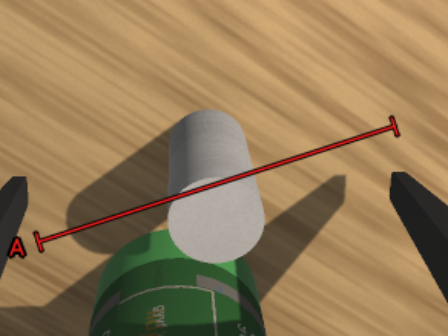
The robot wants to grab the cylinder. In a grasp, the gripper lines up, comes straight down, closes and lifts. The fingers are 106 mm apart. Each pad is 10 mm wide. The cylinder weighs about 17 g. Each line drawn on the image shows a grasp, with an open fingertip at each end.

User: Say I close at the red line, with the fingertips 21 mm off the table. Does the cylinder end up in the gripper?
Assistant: Yes.
